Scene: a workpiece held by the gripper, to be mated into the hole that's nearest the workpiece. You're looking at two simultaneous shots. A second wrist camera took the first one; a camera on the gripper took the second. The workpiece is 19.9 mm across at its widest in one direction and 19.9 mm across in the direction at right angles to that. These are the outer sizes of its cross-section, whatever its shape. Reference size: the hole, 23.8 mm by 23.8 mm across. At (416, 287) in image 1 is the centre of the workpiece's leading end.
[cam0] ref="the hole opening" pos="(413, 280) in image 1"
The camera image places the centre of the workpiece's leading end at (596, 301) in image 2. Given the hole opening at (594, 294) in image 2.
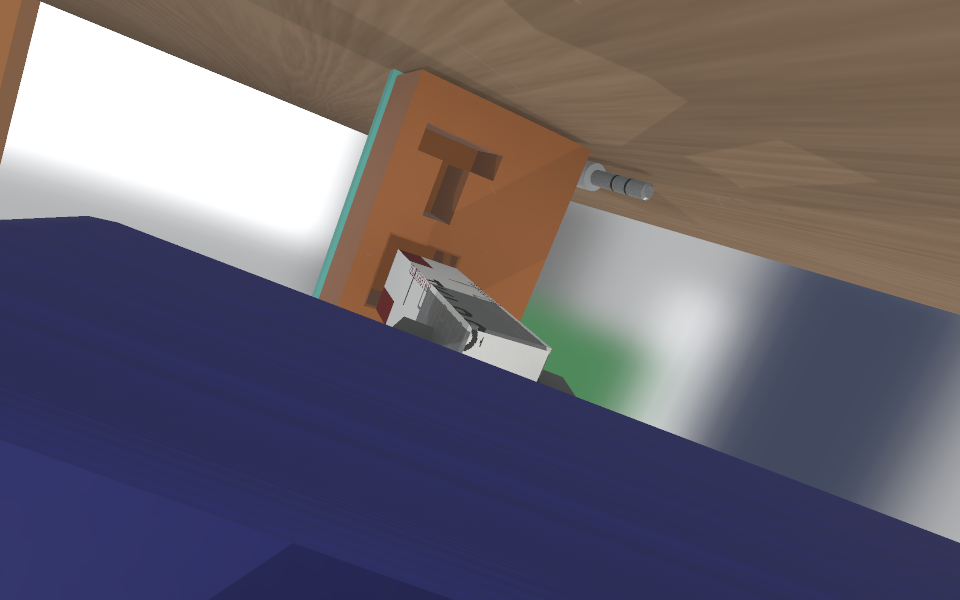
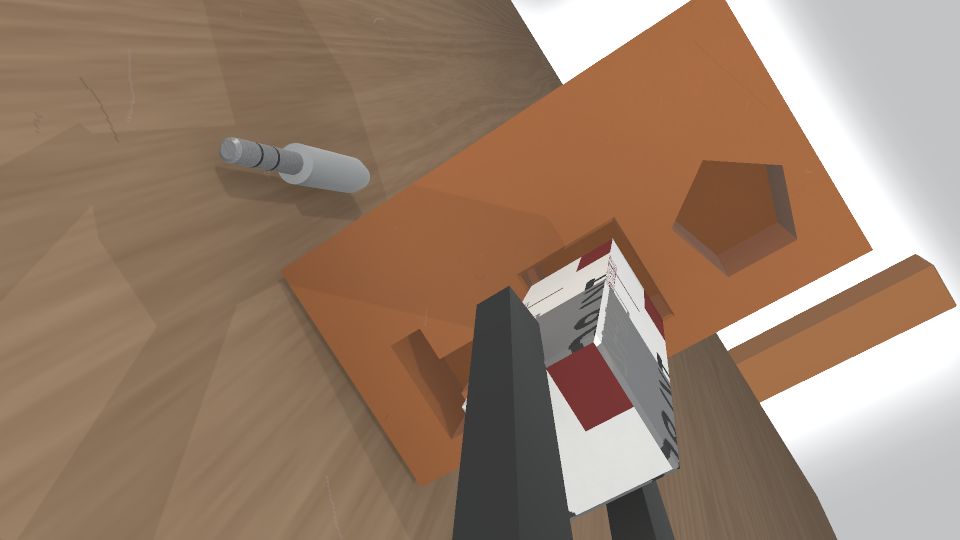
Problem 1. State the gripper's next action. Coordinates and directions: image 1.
It's lined up and straight, so guide it straight in.
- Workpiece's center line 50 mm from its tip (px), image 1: (464, 345)
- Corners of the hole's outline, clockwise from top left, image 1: (391, 234), (459, 257), (433, 323), (366, 304)
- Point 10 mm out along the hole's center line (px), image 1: (420, 289)
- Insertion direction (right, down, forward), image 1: [-0.33, -0.29, 0.90]
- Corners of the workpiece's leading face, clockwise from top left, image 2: (536, 286), (611, 242), (658, 317), (581, 359)
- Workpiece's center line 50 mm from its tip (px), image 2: (579, 382)
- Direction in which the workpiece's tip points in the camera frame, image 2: [0.20, -0.20, 0.96]
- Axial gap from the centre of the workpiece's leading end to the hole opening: 6.6 mm
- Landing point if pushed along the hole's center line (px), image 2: (597, 294)
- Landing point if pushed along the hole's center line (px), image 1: (411, 282)
